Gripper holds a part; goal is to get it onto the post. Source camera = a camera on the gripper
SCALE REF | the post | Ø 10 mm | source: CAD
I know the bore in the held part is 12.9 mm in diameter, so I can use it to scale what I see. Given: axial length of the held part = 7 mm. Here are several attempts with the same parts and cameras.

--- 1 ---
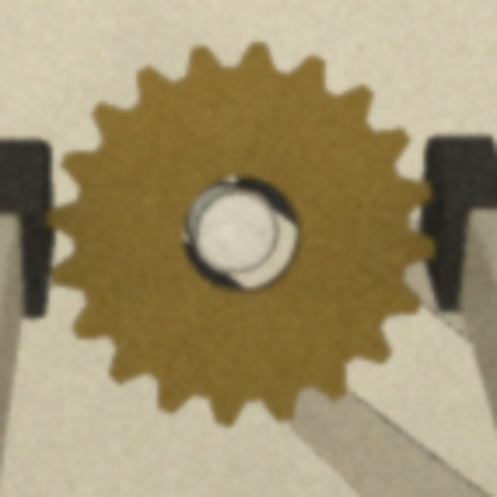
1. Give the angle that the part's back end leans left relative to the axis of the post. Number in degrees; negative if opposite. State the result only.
-0.4
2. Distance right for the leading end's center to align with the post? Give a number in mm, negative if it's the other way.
0.0

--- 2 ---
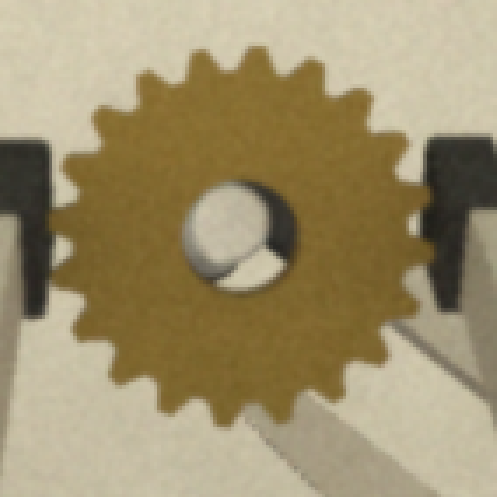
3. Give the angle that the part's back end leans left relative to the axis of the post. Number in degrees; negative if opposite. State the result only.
2.9
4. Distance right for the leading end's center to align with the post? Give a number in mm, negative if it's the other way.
-0.1

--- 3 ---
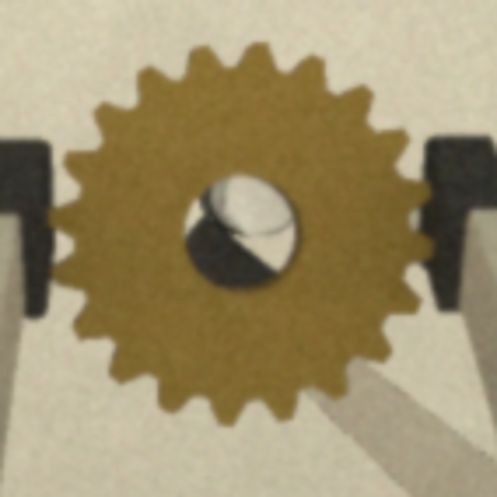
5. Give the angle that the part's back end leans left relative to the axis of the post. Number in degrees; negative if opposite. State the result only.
-2.5
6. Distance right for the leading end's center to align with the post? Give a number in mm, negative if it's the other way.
3.4
